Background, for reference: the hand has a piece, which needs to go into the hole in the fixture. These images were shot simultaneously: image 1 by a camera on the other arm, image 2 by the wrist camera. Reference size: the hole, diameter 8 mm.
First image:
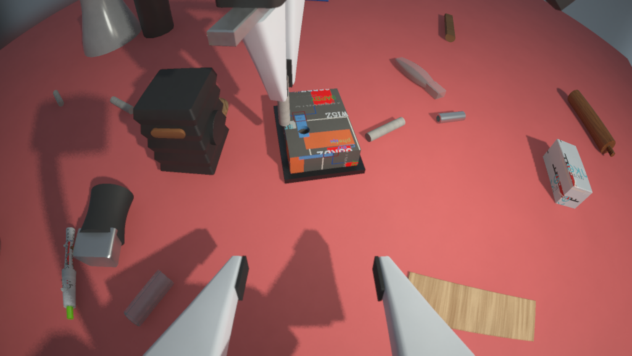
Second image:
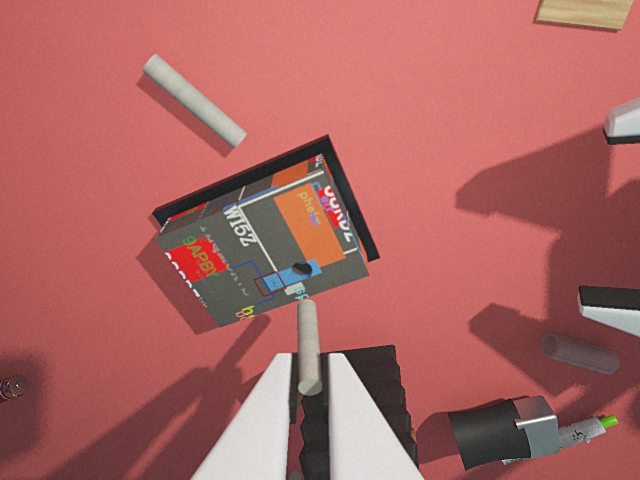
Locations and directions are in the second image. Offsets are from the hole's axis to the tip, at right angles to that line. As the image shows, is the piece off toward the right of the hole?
Yes
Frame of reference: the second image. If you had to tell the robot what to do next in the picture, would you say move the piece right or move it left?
I'd say move it left.
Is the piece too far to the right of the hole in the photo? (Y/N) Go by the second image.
Y
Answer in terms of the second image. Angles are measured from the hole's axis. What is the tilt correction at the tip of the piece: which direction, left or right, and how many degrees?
Right, 3°
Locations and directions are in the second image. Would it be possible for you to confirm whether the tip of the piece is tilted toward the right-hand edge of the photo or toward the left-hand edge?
It is tilted toward the left-hand edge.
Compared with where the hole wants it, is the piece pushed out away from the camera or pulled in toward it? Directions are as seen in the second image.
Pushed out
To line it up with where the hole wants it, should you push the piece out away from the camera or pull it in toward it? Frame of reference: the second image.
Pull in
